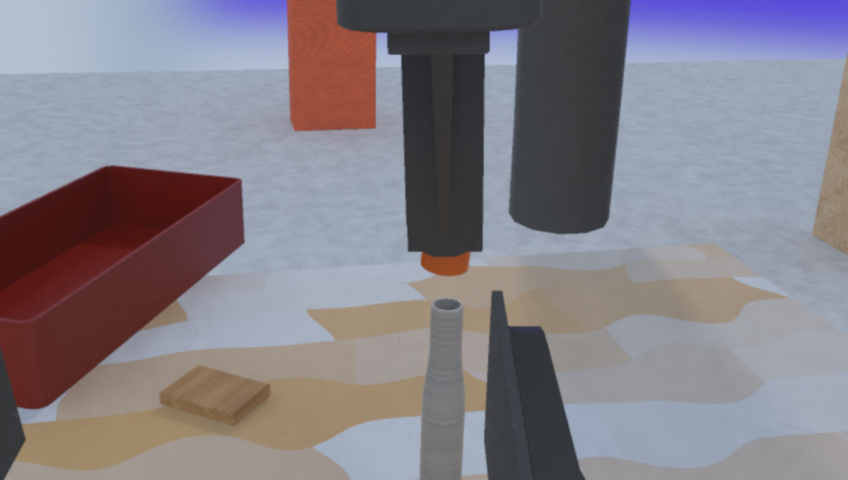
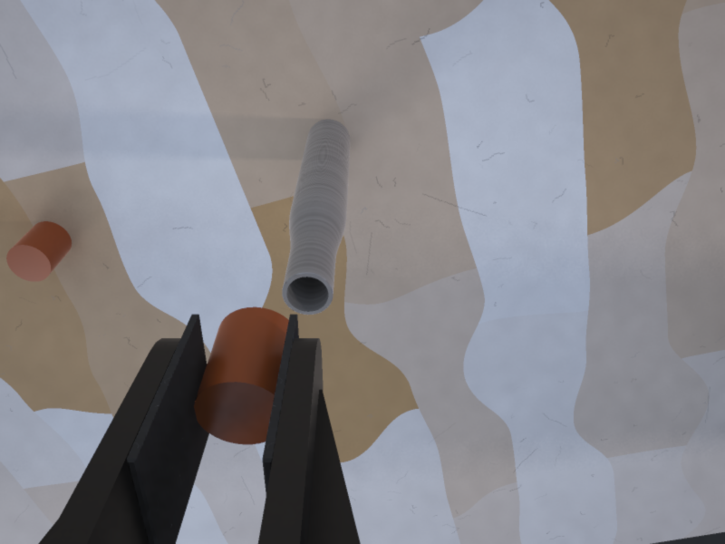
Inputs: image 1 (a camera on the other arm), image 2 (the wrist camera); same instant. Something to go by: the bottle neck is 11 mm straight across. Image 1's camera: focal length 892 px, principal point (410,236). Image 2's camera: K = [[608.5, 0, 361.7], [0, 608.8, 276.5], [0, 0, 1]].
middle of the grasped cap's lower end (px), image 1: (444,266)
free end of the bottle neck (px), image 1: (447,304)
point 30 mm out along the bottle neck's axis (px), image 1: (450,218)
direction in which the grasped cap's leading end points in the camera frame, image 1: [-0.10, 0.92, 0.38]
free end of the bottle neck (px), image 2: (307,294)
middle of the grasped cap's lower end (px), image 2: (259,337)
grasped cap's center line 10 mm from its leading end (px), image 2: (250,375)
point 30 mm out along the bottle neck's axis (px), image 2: (294,390)
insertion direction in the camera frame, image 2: [0.00, -0.53, 0.85]
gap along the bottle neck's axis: 16.9 mm
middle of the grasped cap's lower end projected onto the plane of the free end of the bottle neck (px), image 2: (270,288)
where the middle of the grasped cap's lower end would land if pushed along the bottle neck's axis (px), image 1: (442,314)
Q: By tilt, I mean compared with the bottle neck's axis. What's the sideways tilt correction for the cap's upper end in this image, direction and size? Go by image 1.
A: Left, 5°
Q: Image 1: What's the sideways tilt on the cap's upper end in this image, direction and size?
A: Right, 5°
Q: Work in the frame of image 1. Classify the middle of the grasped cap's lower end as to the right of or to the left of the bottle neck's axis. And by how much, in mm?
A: 1.4 mm left
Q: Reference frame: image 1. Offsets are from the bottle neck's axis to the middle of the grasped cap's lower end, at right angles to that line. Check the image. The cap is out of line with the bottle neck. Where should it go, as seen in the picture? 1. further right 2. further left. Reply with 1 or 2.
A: 1
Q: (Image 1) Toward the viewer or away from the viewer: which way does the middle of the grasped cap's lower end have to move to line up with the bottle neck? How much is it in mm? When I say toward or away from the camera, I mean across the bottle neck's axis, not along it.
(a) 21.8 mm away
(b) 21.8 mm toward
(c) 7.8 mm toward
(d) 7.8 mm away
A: d
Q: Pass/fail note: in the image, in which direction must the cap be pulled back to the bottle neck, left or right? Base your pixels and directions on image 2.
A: Right
